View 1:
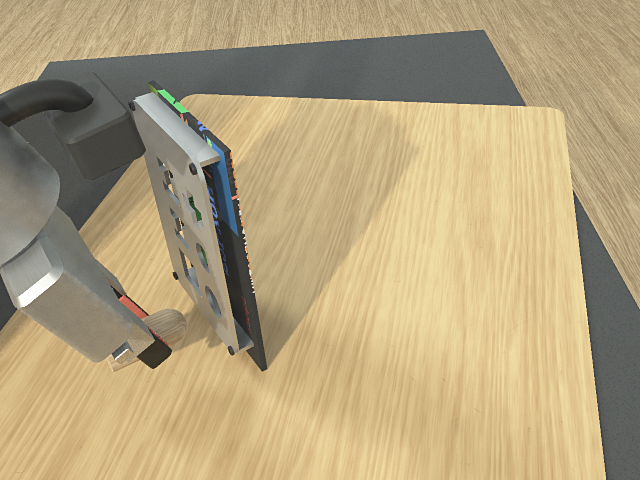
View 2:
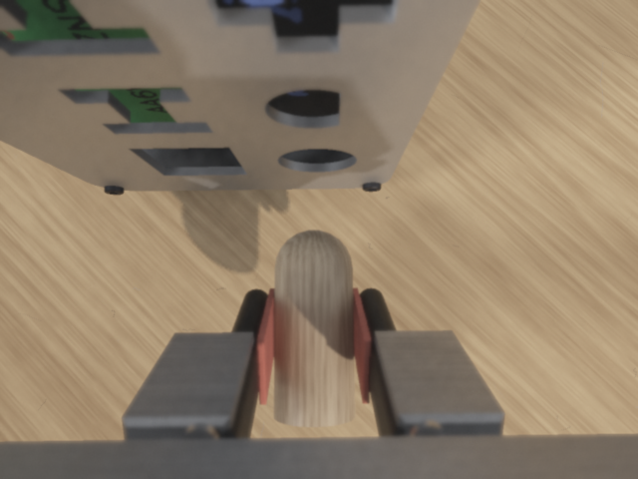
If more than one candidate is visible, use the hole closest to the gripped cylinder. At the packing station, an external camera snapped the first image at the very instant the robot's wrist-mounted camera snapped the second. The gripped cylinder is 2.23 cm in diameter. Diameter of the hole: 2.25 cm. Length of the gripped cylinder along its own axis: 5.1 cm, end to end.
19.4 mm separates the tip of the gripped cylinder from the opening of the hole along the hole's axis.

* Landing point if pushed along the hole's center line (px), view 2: (313, 166)
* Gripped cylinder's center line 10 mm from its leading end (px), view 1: (170, 326)
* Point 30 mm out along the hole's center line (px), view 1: (168, 322)

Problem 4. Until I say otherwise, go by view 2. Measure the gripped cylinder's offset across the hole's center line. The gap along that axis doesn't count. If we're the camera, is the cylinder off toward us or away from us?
away from us

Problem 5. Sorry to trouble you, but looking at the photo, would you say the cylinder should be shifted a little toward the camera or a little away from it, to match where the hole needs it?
toward
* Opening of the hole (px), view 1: (213, 302)
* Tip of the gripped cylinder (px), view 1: (185, 319)
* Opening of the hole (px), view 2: (317, 161)
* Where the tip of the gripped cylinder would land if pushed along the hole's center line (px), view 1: (213, 306)
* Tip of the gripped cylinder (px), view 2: (313, 231)
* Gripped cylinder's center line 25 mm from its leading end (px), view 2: (314, 318)

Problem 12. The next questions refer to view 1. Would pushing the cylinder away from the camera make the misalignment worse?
Yes

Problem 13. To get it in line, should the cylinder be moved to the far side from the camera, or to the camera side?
To the camera side, 4.2 mm.
